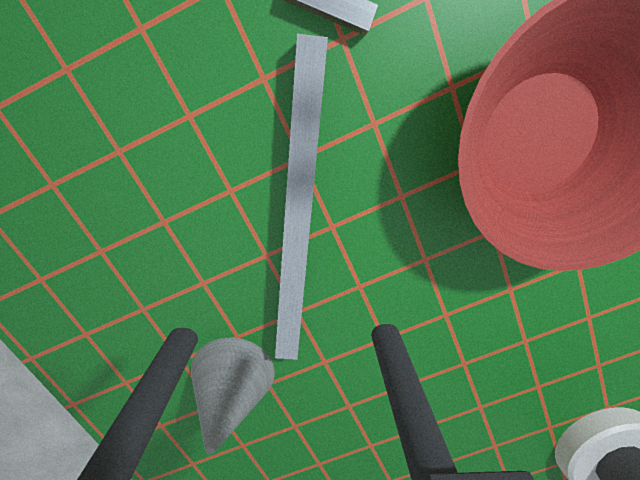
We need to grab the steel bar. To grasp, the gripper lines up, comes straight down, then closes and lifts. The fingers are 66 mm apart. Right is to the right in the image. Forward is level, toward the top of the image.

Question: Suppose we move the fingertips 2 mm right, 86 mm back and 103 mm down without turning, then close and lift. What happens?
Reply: It swings in the fingers, since they grip too far from its center of mass.

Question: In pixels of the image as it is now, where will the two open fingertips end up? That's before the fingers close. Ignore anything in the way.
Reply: (256, 350) and (344, 349)
